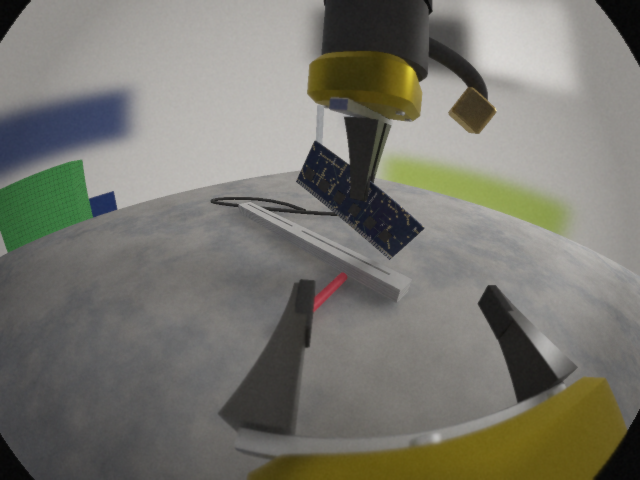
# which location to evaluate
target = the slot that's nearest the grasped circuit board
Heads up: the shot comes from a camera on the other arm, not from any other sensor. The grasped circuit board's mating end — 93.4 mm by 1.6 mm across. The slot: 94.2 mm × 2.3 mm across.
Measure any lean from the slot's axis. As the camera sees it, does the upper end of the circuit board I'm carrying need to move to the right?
No
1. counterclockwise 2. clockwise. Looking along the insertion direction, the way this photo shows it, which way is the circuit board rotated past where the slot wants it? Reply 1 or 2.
1
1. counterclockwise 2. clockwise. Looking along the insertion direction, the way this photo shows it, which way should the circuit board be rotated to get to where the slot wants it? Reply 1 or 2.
2
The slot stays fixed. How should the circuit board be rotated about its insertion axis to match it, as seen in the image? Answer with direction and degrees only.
clockwise 17.3 degrees
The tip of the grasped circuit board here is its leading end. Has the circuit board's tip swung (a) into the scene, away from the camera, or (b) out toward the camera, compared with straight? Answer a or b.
a
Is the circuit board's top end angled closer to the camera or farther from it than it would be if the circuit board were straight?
It's angled closer to the camera.
